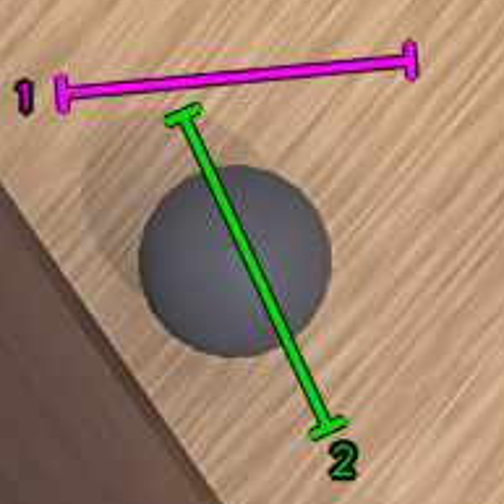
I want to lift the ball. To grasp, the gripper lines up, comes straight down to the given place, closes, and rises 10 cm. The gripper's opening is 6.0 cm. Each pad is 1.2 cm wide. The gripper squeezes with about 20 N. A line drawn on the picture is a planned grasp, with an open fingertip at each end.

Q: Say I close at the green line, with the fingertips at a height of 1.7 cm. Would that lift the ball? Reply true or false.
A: true
